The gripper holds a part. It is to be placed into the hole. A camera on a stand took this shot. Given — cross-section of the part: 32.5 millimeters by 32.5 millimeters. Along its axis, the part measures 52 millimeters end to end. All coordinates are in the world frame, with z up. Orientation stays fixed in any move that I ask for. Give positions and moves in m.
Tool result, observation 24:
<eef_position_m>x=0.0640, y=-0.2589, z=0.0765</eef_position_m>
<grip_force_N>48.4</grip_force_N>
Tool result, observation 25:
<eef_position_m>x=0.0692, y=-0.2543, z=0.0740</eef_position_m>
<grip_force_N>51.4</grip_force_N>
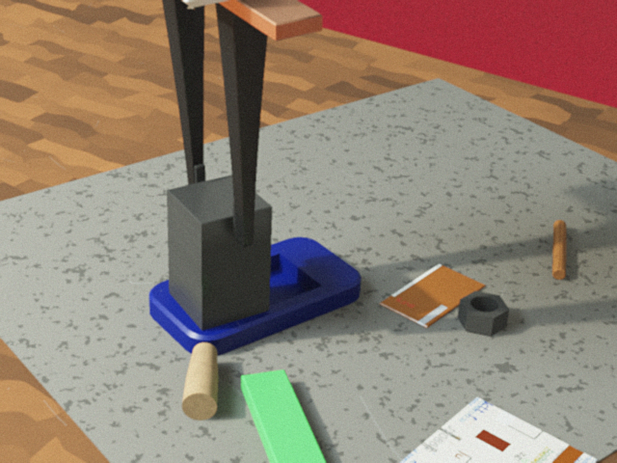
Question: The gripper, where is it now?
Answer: x=0.0692, y=-0.2543, z=0.0740

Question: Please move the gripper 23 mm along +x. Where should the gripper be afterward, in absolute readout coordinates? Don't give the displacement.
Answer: x=0.0922, y=-0.2543, z=0.0740

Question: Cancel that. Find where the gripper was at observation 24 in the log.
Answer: x=0.0640, y=-0.2589, z=0.0765
